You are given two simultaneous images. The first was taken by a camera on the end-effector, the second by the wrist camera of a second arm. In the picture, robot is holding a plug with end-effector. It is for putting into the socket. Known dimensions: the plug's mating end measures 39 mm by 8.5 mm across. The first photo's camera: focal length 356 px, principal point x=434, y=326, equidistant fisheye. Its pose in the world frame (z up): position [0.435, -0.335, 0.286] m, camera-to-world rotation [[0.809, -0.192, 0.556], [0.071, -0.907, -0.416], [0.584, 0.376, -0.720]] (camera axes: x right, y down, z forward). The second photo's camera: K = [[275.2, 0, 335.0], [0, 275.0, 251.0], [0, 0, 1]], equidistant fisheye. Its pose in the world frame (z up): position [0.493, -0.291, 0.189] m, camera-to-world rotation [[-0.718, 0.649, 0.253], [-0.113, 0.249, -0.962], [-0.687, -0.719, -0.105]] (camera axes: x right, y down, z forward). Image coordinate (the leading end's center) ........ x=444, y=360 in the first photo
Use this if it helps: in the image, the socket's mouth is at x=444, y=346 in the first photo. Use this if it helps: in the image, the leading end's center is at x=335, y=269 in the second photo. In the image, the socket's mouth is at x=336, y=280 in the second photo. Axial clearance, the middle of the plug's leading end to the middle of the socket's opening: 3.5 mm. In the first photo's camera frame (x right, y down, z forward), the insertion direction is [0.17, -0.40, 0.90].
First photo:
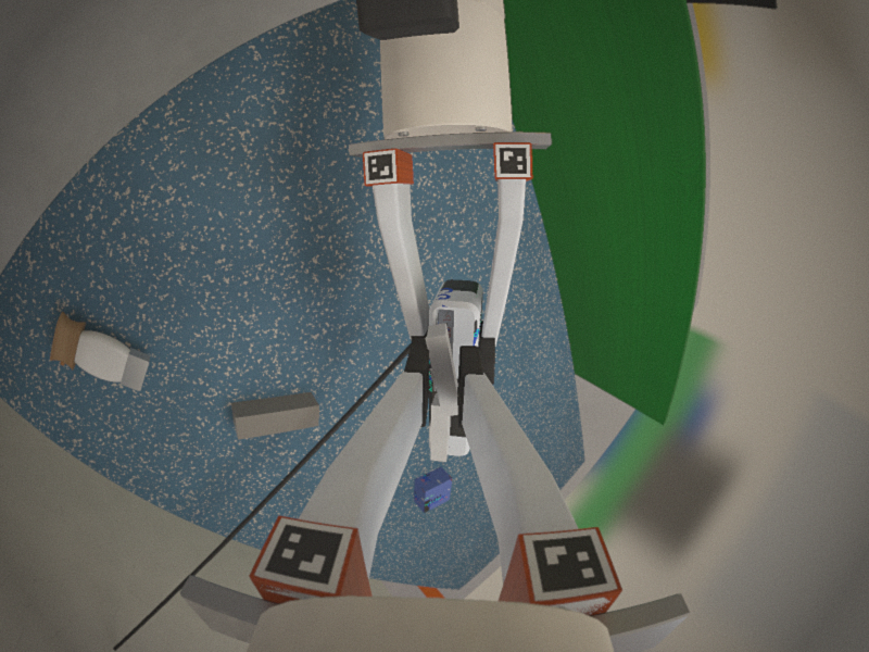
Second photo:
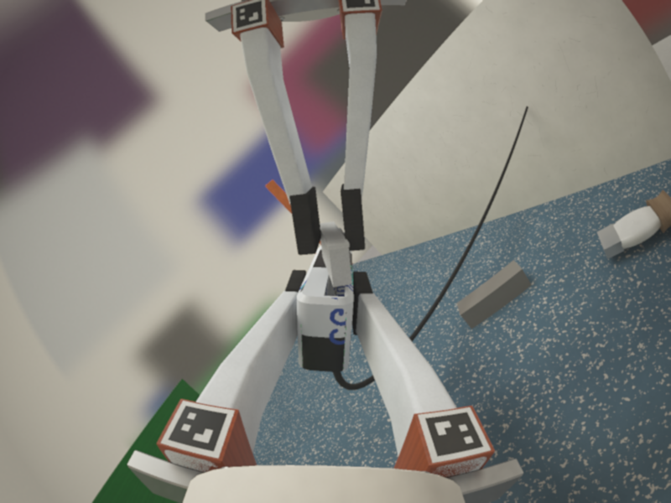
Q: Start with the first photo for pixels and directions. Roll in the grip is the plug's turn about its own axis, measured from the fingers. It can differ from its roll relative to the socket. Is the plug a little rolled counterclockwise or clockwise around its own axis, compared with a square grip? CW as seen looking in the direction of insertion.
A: Counterclockwise
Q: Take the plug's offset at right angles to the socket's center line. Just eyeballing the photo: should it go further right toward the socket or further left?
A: It should go further left.
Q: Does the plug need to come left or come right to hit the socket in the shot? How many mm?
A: Left, 2 mm
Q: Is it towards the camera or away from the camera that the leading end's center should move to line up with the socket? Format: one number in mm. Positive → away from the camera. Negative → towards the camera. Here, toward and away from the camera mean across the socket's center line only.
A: -6
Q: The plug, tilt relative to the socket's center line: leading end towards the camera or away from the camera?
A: Away
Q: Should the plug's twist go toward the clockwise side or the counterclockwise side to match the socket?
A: clockwise
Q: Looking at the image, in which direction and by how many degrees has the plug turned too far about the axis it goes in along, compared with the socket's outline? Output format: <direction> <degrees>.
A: counterclockwise 12
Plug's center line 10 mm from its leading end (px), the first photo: x=444, y=369
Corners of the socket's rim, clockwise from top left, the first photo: x=435, y=308, x=454, y=310, x=451, y=379, x=435, y=378
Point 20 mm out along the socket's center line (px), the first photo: x=437, y=365
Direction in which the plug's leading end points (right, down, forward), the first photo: [0.04, -0.31, 0.95]
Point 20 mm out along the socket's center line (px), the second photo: x=337, y=240
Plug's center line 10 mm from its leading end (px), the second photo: x=333, y=251
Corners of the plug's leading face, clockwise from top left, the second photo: x=322, y=257, x=337, y=255, x=351, y=284, x=333, y=287
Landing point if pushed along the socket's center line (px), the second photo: x=335, y=275
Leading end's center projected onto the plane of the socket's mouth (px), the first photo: x=445, y=357
